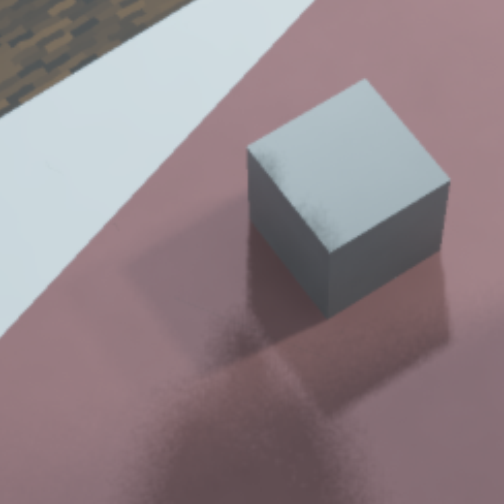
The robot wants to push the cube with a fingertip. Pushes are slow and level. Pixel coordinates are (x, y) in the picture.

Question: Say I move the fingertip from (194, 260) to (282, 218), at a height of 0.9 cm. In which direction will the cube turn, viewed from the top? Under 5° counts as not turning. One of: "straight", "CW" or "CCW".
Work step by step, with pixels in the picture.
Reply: In the picture, it goes mostly right.
The center of mass is at (346, 199). Projected to the push's height, it's at (344, 224).
The push's line passes above the center of mass.
Pushing right, above the center of mass, turns it clockwise.
Answer: CW
